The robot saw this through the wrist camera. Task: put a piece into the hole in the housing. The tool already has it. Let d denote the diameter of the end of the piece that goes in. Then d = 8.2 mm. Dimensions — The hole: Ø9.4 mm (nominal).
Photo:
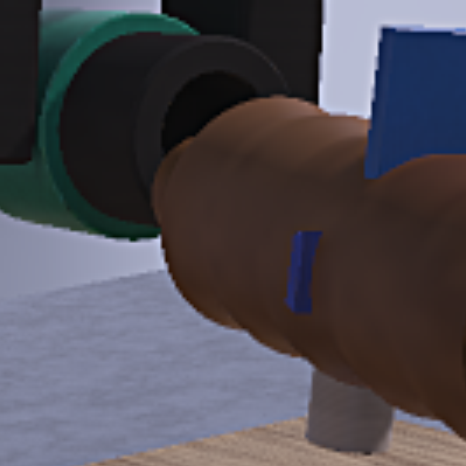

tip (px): [200, 189]
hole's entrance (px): [216, 136]
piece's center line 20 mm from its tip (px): [353, 247]
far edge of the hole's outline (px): [267, 143]
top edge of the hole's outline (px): [224, 73]
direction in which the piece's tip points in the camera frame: [-0.33, -0.19, 0.92]
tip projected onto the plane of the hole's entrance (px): [164, 184]

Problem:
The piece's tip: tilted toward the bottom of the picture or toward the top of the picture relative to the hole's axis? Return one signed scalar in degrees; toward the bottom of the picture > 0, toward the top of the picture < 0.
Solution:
-6

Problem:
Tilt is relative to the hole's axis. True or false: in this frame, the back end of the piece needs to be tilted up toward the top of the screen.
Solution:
True

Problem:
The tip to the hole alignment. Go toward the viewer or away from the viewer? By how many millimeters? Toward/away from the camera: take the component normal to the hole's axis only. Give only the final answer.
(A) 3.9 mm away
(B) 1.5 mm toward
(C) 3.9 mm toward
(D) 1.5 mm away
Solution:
A

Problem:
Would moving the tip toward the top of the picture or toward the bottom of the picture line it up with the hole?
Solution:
up

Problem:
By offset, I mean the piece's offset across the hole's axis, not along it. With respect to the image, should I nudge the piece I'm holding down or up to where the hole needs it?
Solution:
up

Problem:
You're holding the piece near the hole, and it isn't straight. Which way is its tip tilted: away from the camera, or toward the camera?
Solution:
away

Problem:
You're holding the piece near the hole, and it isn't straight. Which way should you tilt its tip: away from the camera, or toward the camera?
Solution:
toward
